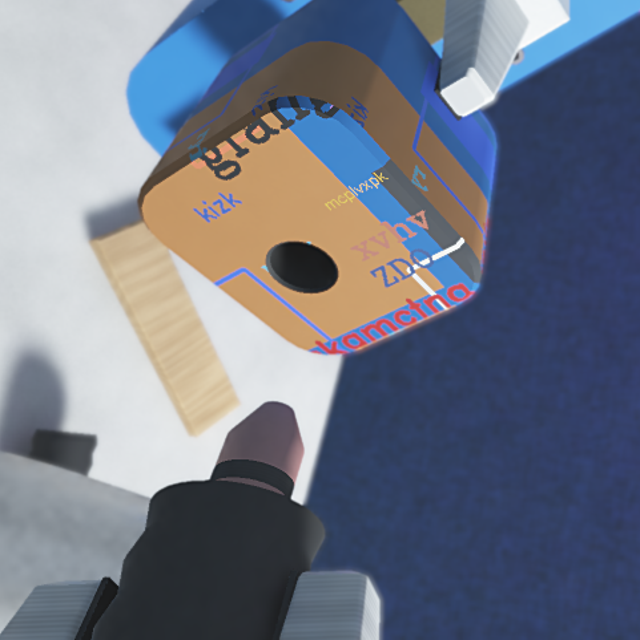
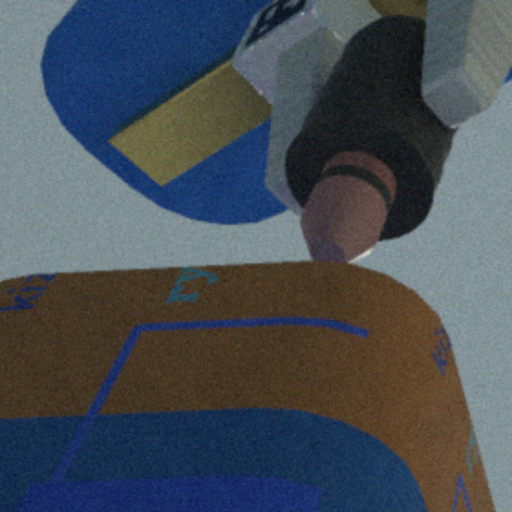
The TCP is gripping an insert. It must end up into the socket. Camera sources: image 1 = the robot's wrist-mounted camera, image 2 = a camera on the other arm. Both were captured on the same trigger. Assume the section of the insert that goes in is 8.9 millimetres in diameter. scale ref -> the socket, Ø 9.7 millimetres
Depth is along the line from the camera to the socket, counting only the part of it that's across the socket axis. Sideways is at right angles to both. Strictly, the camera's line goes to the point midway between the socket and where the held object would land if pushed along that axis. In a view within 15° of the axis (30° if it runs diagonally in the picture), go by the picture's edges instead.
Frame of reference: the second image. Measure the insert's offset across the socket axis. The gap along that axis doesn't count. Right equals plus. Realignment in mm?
4.6 mm

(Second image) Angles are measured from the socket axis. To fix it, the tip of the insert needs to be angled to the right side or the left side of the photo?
It needs to be angled to the right side.

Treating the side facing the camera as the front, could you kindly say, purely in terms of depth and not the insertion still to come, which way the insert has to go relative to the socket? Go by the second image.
Toward the front
